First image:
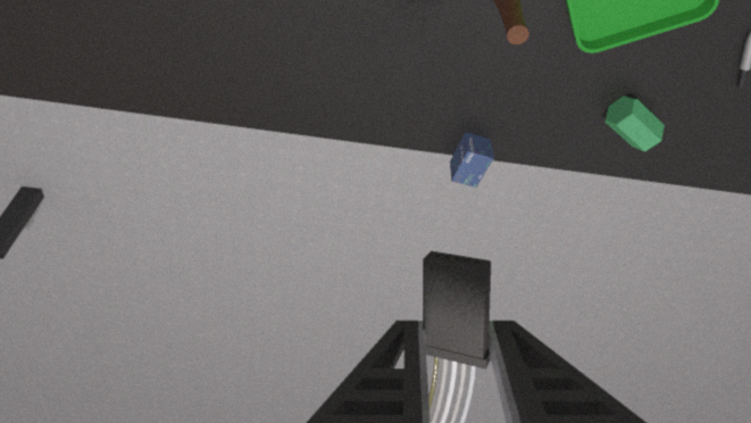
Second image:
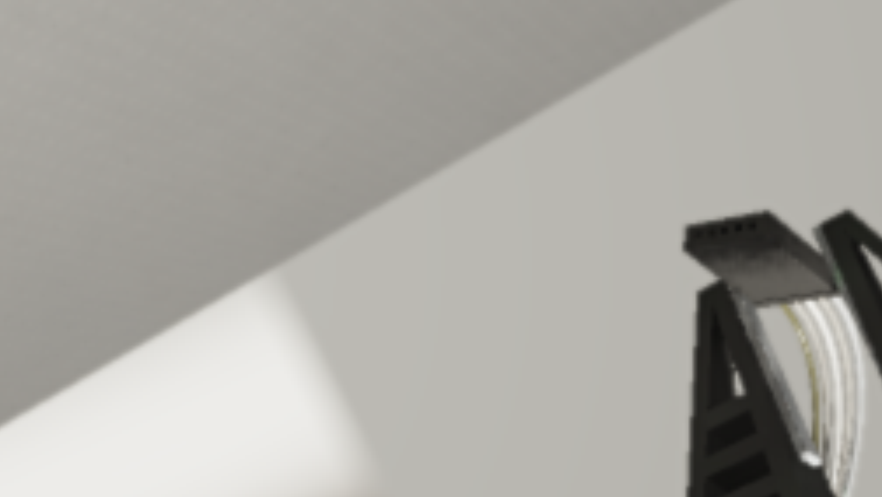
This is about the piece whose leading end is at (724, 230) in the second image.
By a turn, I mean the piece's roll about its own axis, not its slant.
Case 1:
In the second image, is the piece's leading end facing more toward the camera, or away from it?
toward
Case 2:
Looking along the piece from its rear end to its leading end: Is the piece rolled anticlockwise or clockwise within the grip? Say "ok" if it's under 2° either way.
anticlockwise
